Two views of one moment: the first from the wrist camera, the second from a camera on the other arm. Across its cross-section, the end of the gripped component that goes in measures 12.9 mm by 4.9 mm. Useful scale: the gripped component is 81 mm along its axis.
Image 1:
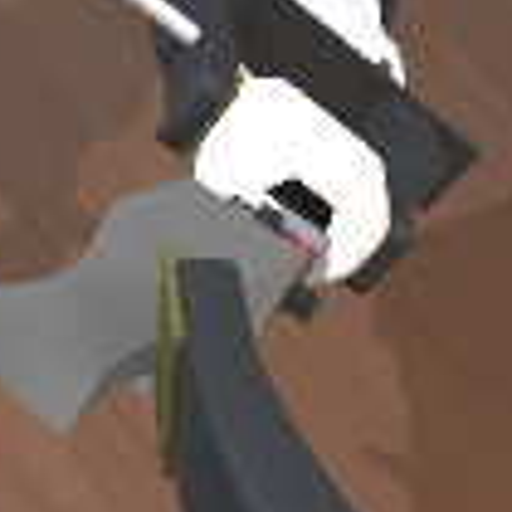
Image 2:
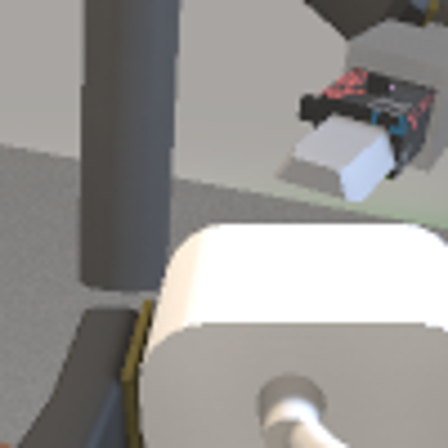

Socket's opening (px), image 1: [304, 203]
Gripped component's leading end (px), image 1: [304, 234]
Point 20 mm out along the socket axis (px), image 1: [300, 245]
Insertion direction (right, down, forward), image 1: [0.19, -0.41, 0.89]
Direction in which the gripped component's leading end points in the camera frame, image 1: [0.46, -0.21, 0.86]
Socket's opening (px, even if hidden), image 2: [294, 291]
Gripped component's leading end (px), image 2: [313, 176]
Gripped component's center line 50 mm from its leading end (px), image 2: [413, 85]
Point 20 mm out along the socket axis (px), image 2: [297, 221]
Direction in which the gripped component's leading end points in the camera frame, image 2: [-0.34, 0.44, -0.83]
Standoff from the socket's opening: 26.6 mm
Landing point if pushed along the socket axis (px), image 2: [313, 262]
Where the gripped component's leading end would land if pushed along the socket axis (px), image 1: [308, 179]
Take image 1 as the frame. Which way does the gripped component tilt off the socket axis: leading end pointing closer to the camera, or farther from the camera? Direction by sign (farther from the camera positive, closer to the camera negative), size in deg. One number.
10
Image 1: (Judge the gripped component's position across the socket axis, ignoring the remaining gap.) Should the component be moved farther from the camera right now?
Yes
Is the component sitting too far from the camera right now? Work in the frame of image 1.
No
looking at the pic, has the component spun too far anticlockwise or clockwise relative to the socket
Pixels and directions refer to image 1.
anticlockwise
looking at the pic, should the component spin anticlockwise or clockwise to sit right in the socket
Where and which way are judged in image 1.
clockwise
